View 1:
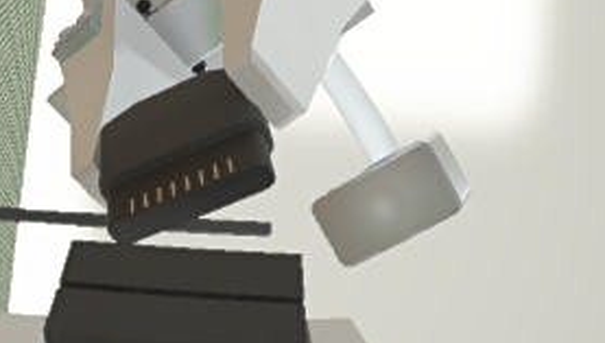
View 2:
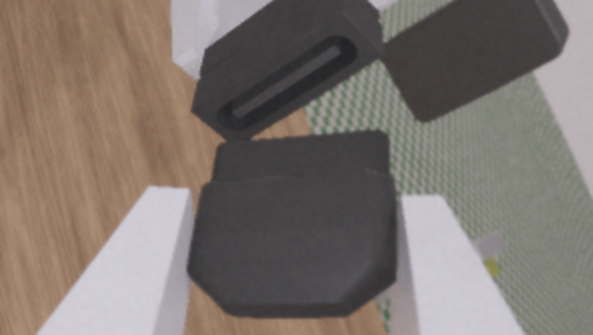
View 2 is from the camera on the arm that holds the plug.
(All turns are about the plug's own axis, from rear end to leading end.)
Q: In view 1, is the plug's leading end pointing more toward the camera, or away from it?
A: toward

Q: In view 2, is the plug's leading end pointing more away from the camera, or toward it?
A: away

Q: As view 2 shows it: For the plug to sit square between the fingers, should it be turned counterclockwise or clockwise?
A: clockwise

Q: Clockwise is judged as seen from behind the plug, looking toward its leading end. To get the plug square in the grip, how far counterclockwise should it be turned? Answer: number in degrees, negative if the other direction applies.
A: -15

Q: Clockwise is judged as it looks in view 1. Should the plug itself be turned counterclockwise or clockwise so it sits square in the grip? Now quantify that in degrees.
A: counterclockwise, 15°
